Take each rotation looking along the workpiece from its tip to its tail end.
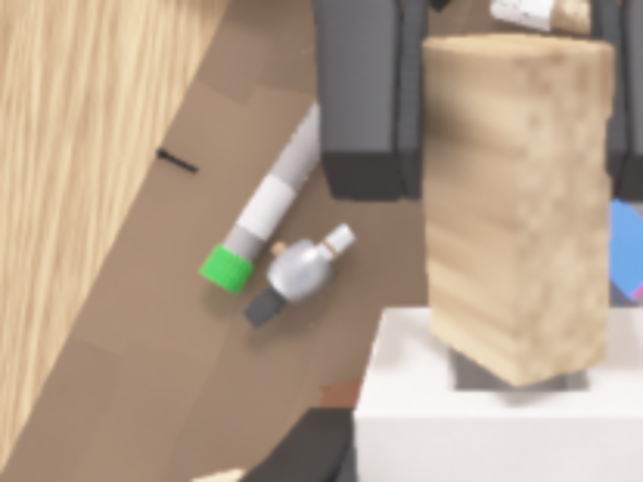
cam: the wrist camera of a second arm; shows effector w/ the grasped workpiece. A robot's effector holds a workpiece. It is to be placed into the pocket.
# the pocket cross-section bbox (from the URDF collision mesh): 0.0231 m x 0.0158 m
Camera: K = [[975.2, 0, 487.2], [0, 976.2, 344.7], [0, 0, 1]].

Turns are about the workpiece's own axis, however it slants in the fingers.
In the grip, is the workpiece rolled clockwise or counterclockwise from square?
clockwise

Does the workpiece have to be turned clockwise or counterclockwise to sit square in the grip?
counterclockwise
